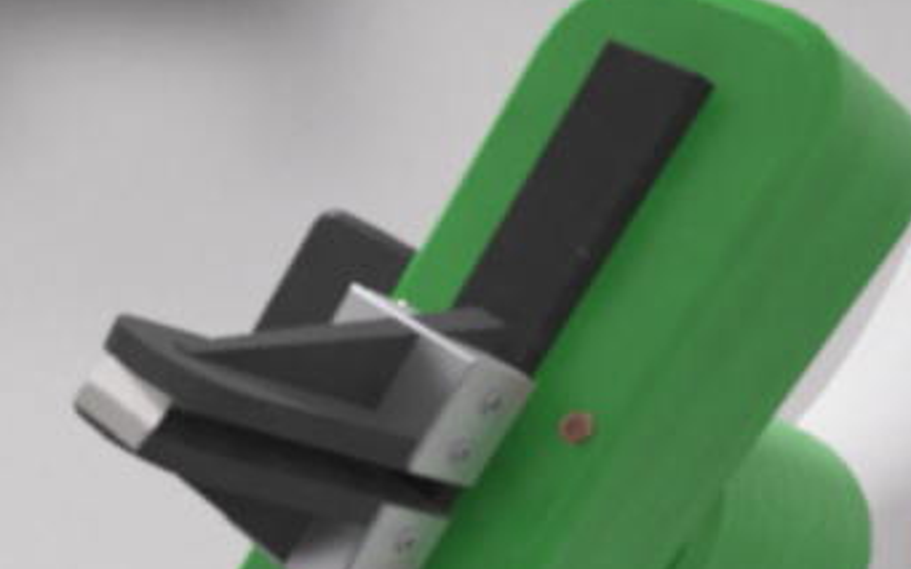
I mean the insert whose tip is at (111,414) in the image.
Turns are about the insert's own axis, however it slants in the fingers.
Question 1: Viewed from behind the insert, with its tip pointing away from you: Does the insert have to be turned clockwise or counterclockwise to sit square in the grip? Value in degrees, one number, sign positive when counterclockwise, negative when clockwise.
-10.2
